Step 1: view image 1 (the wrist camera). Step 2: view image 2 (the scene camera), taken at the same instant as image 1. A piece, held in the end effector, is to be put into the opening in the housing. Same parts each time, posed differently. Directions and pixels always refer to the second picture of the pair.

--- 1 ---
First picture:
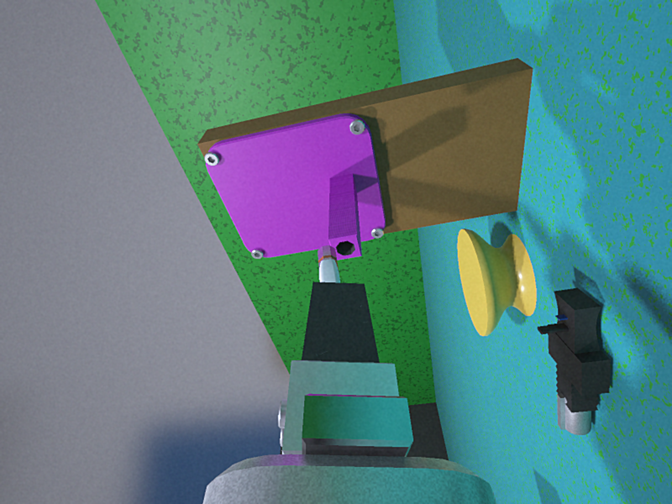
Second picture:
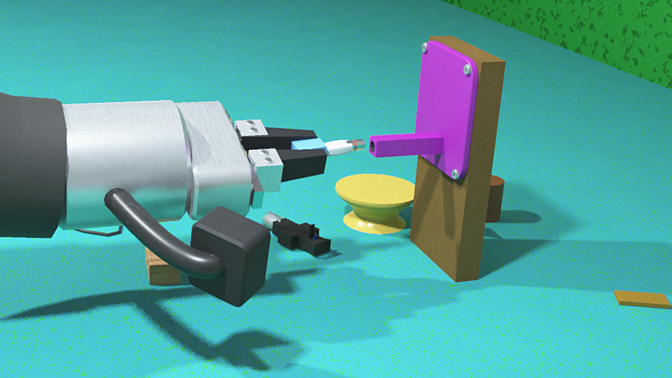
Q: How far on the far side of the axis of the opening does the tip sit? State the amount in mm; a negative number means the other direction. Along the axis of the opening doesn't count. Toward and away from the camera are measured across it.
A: -9.8
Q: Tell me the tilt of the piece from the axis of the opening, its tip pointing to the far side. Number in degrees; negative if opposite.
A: -2
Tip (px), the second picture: (363, 143)
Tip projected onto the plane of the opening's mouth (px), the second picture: (378, 143)
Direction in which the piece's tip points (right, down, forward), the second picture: [0.93, -0.16, 0.33]

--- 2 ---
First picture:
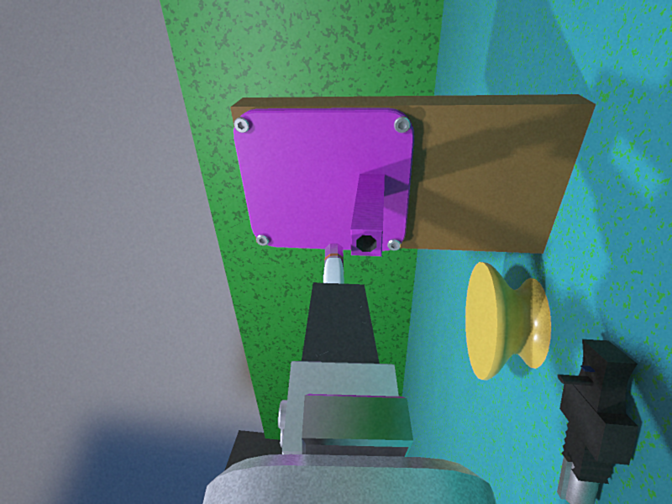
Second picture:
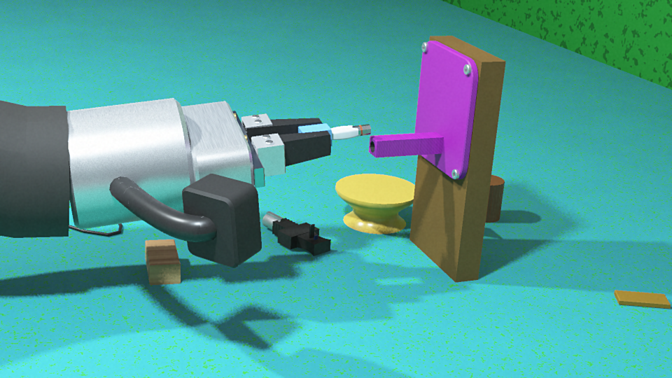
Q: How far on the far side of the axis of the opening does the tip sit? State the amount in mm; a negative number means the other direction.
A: -2.1
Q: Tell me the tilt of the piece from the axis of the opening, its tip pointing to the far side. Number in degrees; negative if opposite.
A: -7
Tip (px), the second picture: (369, 129)
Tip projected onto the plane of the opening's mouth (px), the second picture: (372, 129)
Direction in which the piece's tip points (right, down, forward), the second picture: [0.96, -0.14, 0.24]

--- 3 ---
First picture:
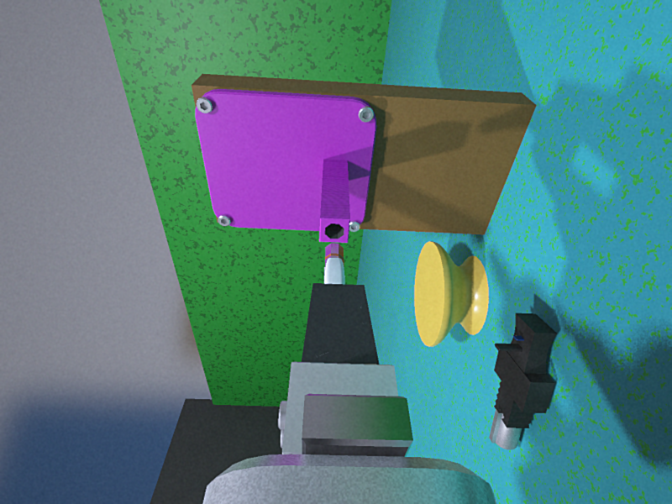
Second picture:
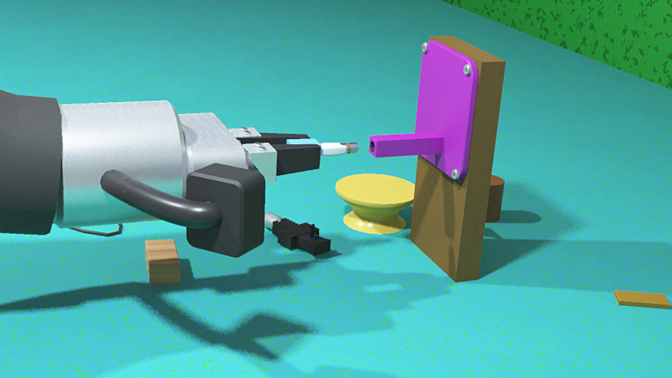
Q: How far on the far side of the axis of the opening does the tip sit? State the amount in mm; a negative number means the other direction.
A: 0.0
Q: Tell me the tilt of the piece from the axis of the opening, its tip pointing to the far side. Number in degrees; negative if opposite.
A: 0
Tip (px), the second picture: (356, 147)
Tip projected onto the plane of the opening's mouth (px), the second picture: (372, 146)
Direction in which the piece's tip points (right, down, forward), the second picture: [0.93, -0.07, 0.36]

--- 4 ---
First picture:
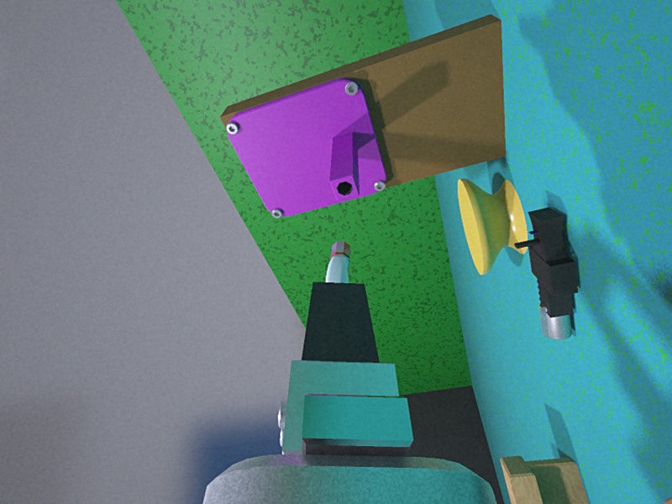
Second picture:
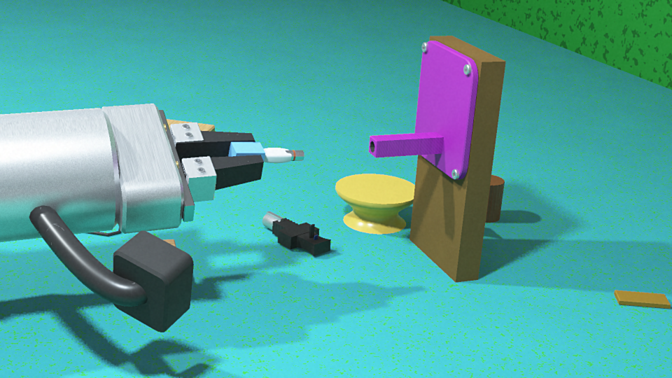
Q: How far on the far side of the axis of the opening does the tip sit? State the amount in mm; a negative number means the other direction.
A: -5.1
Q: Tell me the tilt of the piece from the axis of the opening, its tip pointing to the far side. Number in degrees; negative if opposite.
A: 2
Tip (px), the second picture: (302, 155)
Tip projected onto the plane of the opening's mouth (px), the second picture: (375, 150)
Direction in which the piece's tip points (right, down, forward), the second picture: [0.92, -0.01, 0.38]
